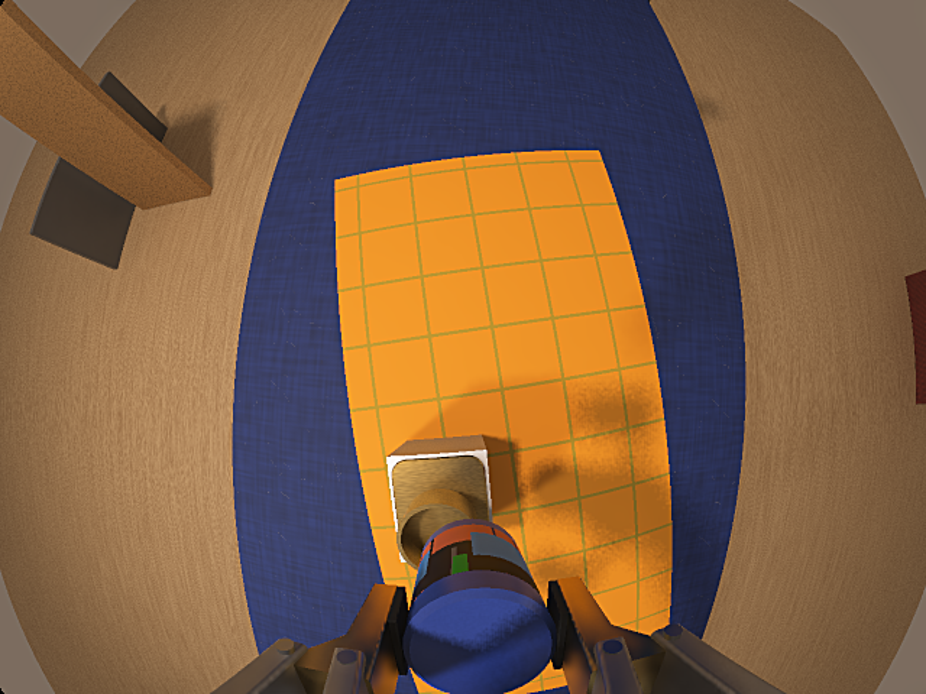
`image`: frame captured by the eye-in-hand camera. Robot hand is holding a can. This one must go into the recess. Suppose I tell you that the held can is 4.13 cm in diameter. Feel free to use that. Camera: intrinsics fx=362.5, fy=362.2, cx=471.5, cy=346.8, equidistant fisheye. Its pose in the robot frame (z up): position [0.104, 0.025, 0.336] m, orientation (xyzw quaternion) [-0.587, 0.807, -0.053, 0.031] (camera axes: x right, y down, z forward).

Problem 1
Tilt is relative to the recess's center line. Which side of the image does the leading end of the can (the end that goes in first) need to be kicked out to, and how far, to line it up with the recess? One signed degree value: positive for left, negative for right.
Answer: -2°

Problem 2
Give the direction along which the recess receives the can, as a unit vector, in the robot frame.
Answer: [0.00, 0.00, -1.00]

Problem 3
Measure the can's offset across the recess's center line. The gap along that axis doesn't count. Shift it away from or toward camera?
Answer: Away

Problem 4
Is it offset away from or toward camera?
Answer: Toward

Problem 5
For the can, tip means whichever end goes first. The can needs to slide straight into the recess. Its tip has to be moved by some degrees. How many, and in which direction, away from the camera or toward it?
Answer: 2 degrees, toward the camera.

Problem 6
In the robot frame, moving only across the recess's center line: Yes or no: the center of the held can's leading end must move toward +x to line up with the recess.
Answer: no

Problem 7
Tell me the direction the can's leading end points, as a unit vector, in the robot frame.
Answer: [-0.03, 0.04, -1.00]

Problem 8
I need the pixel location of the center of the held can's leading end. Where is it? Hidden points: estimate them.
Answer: [470, 561]

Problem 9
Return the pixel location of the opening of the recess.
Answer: [437, 541]

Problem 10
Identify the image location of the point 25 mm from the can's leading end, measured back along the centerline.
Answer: [473, 589]

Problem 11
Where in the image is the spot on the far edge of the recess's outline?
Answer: [434, 572]

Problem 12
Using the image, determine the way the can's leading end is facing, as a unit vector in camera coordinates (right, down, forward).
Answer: [-0.05, 0.16, 0.99]

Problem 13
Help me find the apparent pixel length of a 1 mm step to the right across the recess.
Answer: 1.7

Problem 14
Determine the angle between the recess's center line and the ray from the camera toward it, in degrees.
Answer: 24

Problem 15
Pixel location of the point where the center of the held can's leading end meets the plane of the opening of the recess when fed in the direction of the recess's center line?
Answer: [469, 511]

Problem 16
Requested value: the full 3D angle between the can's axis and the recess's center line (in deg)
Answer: 3
